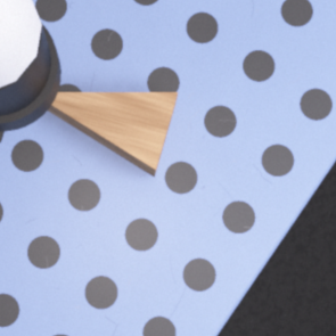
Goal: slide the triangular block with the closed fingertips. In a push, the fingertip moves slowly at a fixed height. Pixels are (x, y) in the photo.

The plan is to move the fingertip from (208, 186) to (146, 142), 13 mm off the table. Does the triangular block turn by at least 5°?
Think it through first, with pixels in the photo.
In the photo, it goes mostly left.
The center of mass is at (122, 123).
The push's line passes through the center of mass.
Pushing left, through the center of mass, slides it with almost no turn.
Answer: No
